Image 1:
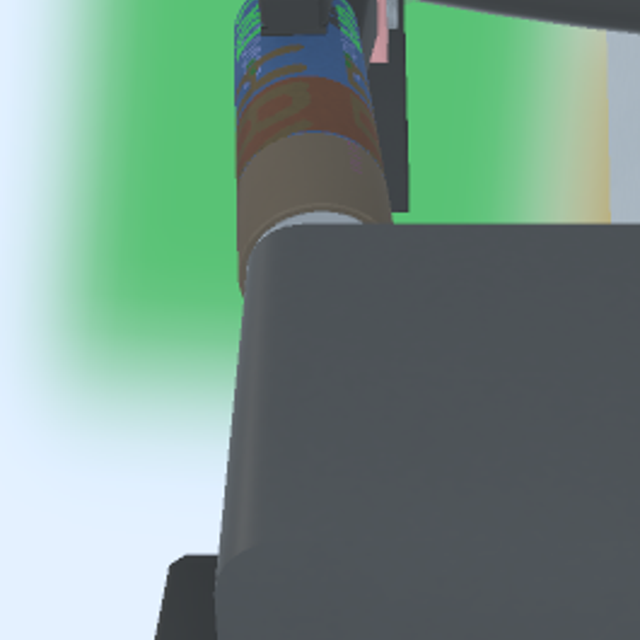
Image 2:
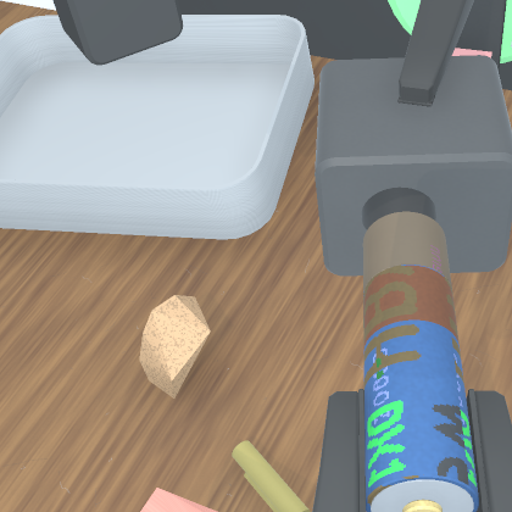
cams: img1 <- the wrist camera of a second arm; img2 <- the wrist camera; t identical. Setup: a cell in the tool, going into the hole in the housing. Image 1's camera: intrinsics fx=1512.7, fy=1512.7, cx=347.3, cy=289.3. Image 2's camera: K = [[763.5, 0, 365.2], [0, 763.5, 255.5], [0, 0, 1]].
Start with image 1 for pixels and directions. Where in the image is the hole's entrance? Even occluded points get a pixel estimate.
[435, 388]

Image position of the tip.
[319, 275]

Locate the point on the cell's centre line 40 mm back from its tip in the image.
[299, 73]

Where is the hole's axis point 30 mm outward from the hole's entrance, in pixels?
[420, 193]

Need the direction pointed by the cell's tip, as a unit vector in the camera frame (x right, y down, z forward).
[0.07, 0.56, -0.83]

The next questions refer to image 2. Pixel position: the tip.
[404, 242]

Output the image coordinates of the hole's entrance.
[398, 215]

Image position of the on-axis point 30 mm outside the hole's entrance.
[406, 338]

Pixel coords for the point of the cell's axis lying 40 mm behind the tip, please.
[417, 440]

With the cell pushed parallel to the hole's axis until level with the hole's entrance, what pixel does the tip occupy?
[400, 179]

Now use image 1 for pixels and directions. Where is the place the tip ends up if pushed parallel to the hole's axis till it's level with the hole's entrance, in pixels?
[316, 391]

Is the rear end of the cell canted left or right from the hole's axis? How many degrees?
left, 4°

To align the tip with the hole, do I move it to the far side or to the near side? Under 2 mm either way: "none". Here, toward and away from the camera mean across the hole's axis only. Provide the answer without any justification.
none

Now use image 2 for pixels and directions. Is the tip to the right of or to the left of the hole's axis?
right

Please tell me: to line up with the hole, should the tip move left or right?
left
